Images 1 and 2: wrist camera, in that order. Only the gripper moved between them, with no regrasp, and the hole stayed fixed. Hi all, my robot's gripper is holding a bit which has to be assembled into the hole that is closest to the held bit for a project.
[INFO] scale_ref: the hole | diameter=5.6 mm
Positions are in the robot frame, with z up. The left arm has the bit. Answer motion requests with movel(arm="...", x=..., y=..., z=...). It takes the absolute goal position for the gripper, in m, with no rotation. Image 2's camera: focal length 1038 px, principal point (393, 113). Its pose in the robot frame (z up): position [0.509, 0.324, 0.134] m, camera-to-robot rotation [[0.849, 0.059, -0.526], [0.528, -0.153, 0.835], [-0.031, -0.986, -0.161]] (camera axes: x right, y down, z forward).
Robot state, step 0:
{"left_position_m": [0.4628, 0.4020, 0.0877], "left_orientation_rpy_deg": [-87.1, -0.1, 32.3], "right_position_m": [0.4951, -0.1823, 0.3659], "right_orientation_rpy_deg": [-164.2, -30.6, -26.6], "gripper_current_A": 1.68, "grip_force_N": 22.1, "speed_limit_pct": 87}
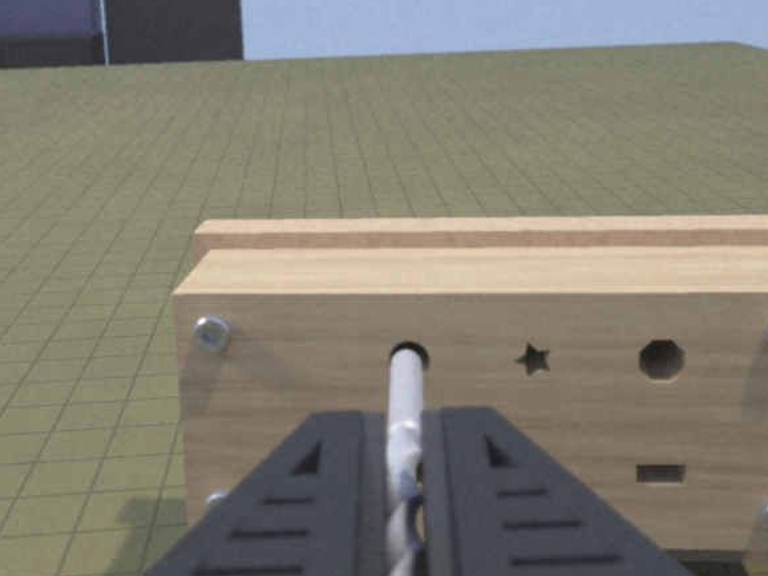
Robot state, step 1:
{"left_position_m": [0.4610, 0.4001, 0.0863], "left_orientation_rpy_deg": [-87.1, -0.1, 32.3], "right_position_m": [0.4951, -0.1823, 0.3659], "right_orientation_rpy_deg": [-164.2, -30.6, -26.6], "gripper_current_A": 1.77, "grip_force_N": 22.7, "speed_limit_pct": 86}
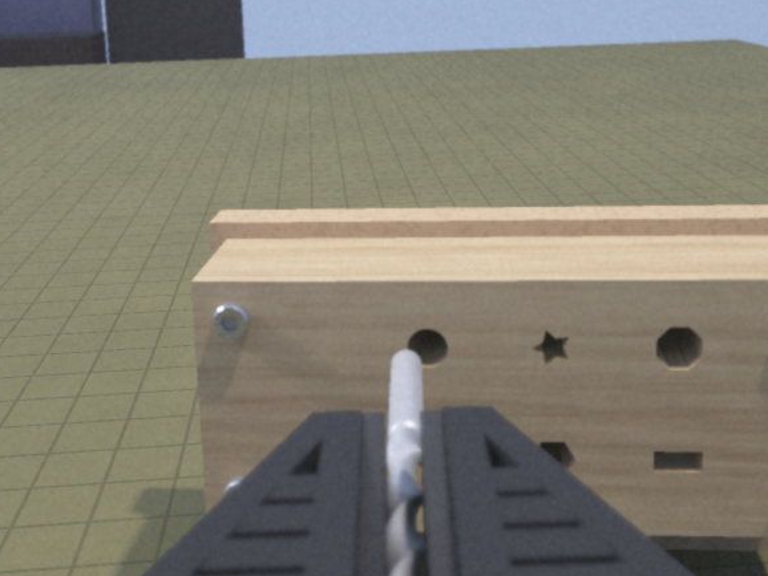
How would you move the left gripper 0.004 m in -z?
movel(arm="left", x=0.4610, y=0.4001, z=0.0823)
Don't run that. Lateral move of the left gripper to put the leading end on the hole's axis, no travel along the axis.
movel(arm="left", x=0.4630, y=0.4011, z=0.0848)
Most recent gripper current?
1.77 A
